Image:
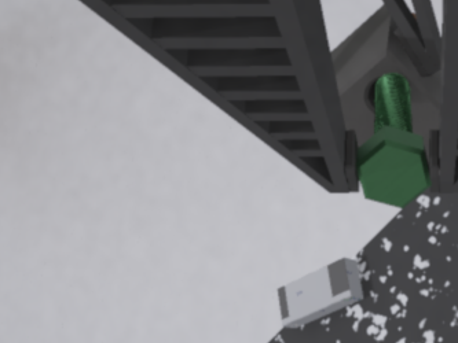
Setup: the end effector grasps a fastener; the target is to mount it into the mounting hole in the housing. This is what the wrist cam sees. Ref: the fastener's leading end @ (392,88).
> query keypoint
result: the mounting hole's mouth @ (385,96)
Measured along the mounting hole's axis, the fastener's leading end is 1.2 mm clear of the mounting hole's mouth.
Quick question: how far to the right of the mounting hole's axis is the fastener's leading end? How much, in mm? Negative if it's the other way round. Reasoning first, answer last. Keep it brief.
Tip at (392,88), mounting hole at (385,96)
Gap along the axis ≈ 1.2 mm
Pushed straight in, it lands at (393,87)
Its miss has a component of 6.4 px right
Scale that way ≈ 3.48 px/mm
Offset = 6.4 / 3.48 = 1.8 mm
=> 1.8

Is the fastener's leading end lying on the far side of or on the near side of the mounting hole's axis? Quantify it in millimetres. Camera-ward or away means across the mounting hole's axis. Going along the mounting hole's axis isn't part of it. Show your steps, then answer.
Tip at (392,88), mounting hole at (385,96)
Gap along the axis ≈ 1.2 mm
Pushed straight in, it lands at (393,87)
Its miss has a component of 10.4 px to the near side
Scale that way ≈ 3.25 px/mm
Offset = 10.4 / 3.25 = 3.2 mm
=> 3.2 mm to the near side

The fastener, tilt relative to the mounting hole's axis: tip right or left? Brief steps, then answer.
Tip at (392,88)
50 mm back along its center line: (393,162)
If it were straight, that would be at (385,166)
The difference has a component of 7.5 px right
At about 4.3 px/mm, that's 7.5 / 4.3 = 1.7 mm
Its tail end leans asin(1.7 / 50) = 2° that way, so its tip points left
=> left

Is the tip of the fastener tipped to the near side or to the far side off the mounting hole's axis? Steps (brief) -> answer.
If it were straight, the fastener would be seen about 21° from end-on
It's seen about 20° from end-on
Its tail end leans 21 - 20 = 1° to the near side, so its tip points to the far side
=> far side
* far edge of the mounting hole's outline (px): (383,113)
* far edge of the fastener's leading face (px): (391,104)
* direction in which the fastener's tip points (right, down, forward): [-0.03, -0.46, 0.89]
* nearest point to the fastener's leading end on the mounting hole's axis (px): (385,98)
